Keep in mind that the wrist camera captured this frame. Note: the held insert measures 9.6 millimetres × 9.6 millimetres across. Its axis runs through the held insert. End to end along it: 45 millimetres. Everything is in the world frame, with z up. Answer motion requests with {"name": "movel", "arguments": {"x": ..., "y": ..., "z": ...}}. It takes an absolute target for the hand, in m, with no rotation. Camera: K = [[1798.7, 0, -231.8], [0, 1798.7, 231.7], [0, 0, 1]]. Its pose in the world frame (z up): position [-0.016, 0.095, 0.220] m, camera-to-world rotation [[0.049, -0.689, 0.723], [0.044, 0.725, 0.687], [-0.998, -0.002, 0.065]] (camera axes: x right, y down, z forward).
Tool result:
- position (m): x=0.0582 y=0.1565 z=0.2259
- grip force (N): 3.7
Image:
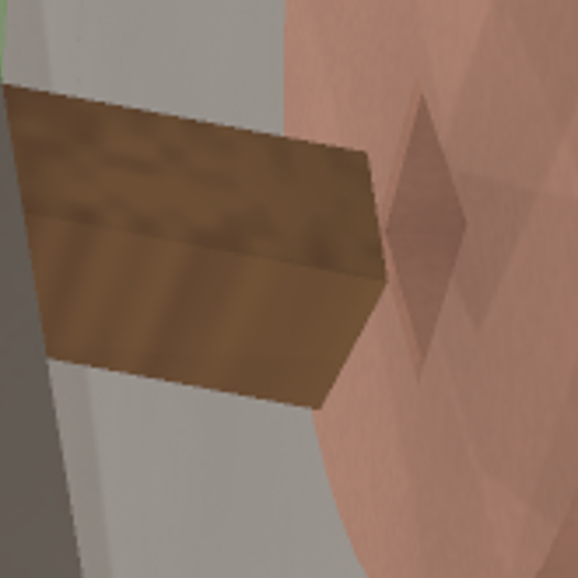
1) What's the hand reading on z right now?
0.2259

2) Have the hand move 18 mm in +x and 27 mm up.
{"name": "movel", "arguments": {"x": 0.0762, "y": 0.1565, "z": 0.2529}}

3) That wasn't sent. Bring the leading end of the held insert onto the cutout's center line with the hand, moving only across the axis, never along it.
{"name": "movel", "arguments": {"x": 0.0625, "y": 0.1568, "z": 0.2259}}
